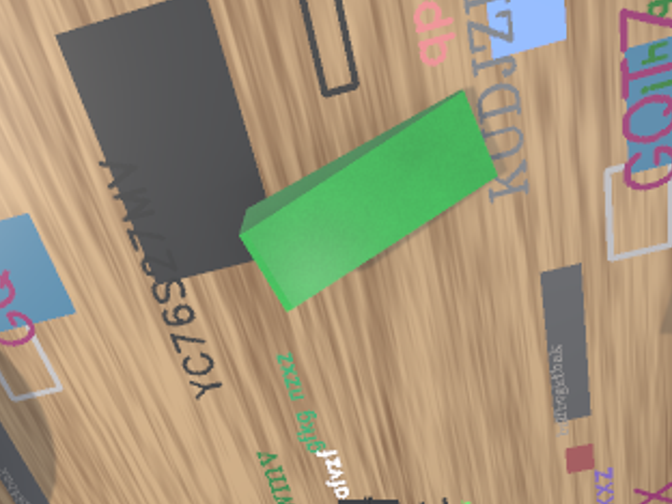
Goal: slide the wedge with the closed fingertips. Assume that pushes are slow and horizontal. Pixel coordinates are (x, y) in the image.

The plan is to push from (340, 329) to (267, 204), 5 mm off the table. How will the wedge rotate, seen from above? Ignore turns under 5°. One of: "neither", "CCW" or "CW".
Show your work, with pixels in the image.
In the image, it goes mostly up.
The center of mass is at (344, 213).
The push's line passes left of the center of mass.
Pushing up, left of the center of mass, turns it clockwise.
Answer: CW
